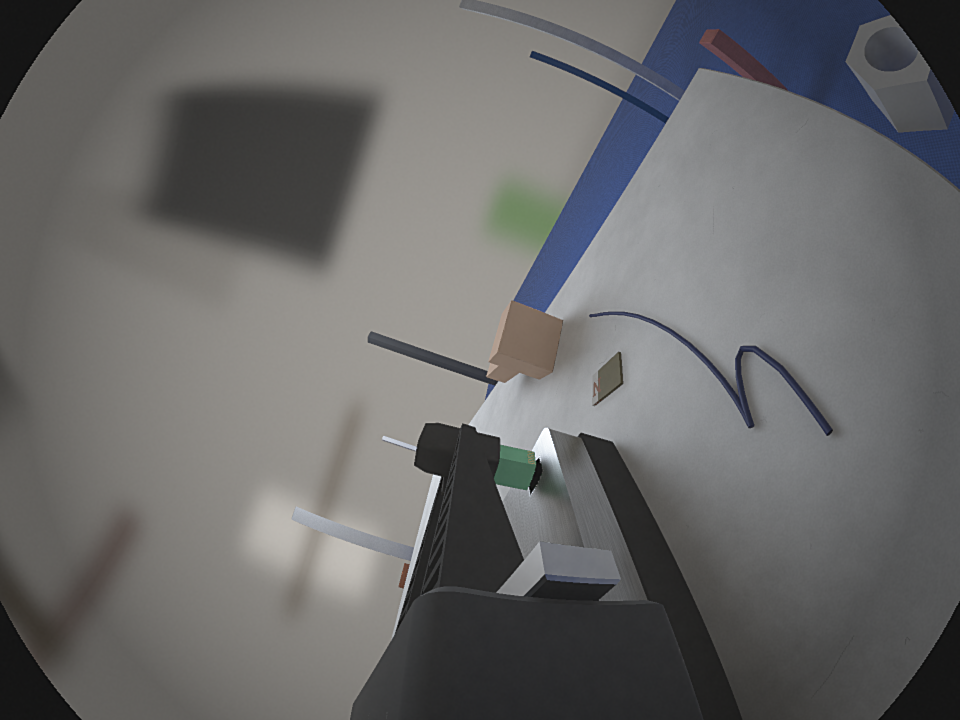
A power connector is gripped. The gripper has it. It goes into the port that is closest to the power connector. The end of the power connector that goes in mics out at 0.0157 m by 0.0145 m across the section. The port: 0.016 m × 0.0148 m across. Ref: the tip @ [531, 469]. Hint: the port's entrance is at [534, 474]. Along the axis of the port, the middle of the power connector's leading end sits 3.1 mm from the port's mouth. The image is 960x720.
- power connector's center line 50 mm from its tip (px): [431, 447]
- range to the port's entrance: 17.0 cm
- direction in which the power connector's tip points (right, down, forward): [0.97, 0.23, 0.01]
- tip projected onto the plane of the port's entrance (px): [536, 471]
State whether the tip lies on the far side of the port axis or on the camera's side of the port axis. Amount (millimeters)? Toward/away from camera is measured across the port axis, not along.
camera's side, 1.5 mm
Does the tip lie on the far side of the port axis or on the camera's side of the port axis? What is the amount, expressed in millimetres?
camera's side, 1.5 mm
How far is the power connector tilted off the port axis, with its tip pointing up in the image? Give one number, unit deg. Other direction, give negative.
3
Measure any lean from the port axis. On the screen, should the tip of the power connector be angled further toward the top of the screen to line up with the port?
No
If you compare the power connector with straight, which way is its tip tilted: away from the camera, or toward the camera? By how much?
Toward the camera, 8 degrees
